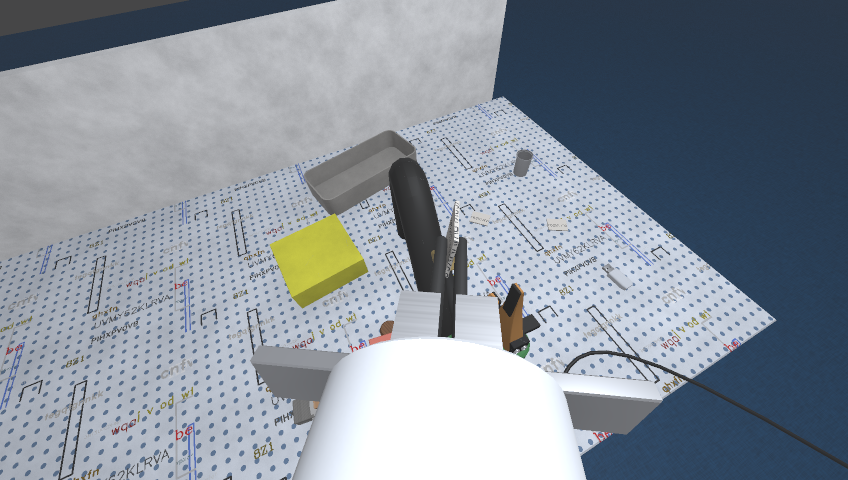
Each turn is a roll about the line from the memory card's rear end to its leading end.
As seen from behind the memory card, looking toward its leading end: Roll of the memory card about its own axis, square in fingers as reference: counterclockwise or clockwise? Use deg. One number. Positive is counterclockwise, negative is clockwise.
-9.5

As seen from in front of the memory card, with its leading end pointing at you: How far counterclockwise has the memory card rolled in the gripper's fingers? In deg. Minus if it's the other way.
9.5
